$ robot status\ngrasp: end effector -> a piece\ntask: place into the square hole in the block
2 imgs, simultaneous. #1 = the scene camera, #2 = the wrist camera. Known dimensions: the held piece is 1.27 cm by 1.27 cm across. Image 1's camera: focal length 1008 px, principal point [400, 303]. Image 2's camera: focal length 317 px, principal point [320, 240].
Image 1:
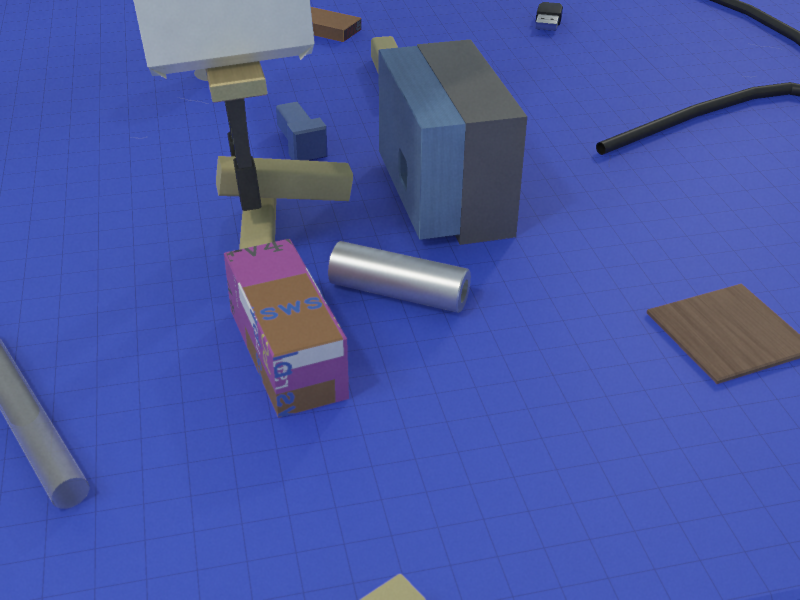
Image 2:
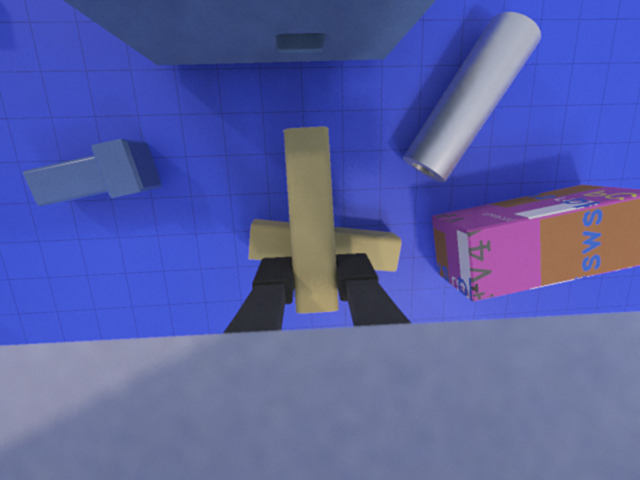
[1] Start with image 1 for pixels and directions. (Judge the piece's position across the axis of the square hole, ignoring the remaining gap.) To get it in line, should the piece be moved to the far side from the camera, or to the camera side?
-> To the camera side, 1.1 mm.
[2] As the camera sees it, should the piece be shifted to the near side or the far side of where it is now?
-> the near side
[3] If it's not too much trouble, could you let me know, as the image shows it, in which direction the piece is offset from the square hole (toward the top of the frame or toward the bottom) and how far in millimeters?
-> Toward the bottom of the frame, 2.4 mm
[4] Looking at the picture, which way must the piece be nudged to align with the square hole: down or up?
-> Up
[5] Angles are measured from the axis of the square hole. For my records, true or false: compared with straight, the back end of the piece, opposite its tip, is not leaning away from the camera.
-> True
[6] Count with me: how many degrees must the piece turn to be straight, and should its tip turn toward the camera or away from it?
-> 6 degrees, toward the camera.
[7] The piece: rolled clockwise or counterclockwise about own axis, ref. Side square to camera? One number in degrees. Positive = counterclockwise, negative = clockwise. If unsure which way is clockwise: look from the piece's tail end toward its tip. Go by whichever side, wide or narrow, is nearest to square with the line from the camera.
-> -27
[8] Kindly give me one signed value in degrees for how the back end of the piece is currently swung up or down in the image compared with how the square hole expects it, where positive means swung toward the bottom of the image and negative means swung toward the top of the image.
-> -9°
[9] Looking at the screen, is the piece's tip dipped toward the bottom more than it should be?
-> Yes
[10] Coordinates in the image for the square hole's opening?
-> [402, 169]
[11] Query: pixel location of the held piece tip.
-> [348, 182]
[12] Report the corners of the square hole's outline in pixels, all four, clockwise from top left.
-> [399, 147], [406, 163], [406, 191], [398, 175]
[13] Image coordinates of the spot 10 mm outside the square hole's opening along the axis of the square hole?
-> [379, 172]
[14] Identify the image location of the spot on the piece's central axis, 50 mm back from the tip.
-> [224, 176]
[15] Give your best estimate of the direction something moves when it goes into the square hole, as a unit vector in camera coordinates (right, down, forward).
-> [0.97, -0.14, 0.19]
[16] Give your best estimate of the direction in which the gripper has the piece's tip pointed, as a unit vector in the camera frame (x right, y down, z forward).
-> [0.95, 0.01, 0.31]
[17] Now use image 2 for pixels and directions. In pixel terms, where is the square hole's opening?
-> [301, 43]
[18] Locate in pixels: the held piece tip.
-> [306, 133]
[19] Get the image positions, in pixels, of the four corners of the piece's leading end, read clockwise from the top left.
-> [282, 128], [328, 126], [326, 138], [286, 140]
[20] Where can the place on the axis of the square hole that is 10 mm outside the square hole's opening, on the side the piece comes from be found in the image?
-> [303, 83]
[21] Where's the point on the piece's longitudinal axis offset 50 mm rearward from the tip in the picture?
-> [316, 298]
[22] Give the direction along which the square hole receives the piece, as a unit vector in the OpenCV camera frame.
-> [-0.04, -0.97, -0.25]
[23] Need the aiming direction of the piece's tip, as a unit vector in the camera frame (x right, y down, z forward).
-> [-0.06, -1.00, -0.06]
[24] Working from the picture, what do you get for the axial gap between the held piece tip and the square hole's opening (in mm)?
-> 23.1 mm
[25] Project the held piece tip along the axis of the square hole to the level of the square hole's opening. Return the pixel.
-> [301, 47]
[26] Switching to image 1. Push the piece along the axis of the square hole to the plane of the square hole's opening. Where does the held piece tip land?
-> [402, 175]
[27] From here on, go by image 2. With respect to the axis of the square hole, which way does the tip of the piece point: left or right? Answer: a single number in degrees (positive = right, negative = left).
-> -1
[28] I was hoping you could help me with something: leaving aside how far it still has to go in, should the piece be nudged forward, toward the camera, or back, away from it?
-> forward
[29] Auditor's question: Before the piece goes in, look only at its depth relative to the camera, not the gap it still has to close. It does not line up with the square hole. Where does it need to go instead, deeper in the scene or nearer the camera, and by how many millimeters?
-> Nearer the camera, 2.6 mm
